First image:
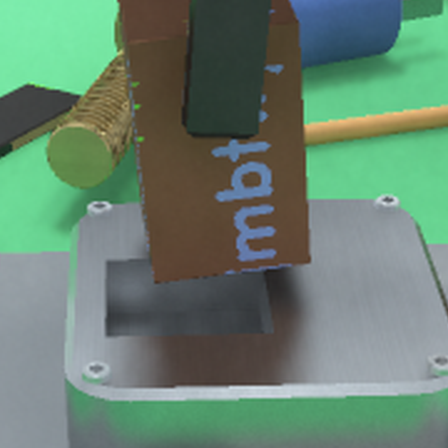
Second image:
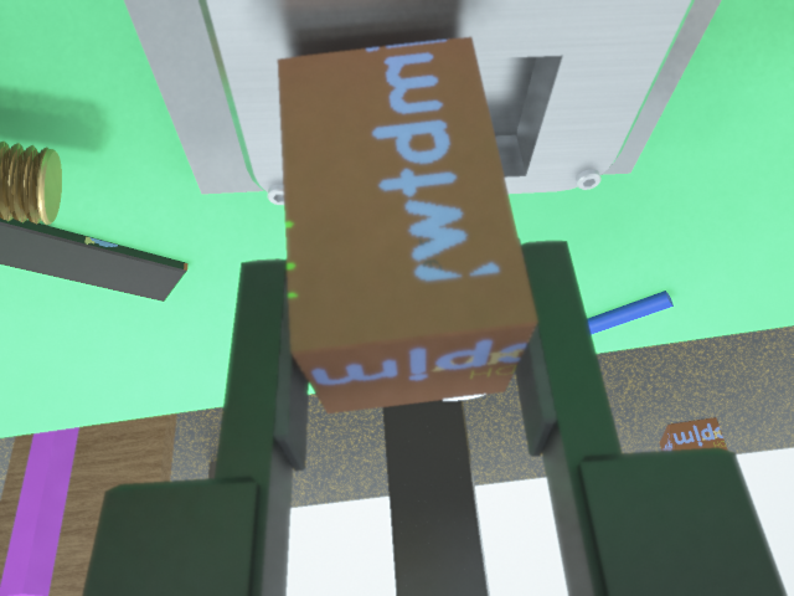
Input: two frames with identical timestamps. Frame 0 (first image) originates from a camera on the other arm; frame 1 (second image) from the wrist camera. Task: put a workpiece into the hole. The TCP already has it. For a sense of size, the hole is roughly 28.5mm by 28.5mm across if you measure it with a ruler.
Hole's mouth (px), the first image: [186, 295]
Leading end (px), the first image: [223, 237]
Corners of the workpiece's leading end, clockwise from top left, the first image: [141, 212], [286, 193], [310, 264], [154, 284]
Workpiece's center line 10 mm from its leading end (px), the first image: [219, 188]
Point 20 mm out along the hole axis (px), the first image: [186, 190]
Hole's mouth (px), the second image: [463, 126]
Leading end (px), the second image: [380, 113]
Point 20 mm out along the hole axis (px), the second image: [479, 216]
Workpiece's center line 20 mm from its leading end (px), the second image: [394, 218]
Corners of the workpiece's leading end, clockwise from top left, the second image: [277, 57], [471, 34], [460, 157], [309, 174]
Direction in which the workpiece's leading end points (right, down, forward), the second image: [-0.12, -0.90, 0.42]
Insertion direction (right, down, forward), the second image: [-0.08, -0.87, 0.49]
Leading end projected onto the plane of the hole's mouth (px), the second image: [379, 97]
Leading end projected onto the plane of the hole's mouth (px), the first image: [223, 255]

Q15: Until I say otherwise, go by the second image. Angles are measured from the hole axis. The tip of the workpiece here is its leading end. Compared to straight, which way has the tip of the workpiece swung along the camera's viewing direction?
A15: Toward the camera

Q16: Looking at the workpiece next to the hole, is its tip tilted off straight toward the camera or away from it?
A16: Its tip is tilted off toward the camera.

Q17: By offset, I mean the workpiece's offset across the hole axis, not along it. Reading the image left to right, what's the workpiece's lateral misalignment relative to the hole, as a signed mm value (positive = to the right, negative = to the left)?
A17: -14 mm

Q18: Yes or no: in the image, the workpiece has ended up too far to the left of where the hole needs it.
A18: Yes

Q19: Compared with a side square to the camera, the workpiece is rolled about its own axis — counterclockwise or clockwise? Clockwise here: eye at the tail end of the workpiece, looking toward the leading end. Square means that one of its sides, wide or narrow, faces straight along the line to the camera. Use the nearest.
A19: Clockwise

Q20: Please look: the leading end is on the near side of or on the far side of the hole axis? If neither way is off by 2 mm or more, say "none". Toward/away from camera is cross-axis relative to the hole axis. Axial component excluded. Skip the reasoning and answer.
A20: Near side

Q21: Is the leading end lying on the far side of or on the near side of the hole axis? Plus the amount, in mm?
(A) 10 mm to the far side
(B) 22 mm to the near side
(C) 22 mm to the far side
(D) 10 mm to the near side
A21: D

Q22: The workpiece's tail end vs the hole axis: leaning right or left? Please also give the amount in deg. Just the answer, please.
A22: 1 deg right

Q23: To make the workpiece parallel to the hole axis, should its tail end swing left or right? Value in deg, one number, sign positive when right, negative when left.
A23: -1

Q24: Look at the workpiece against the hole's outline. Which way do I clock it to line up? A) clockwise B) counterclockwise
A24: A

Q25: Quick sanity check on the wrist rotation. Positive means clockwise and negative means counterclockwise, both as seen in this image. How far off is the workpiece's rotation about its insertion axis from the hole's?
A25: -4°

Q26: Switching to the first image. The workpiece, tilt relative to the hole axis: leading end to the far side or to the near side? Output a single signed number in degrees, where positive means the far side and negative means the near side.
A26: 2
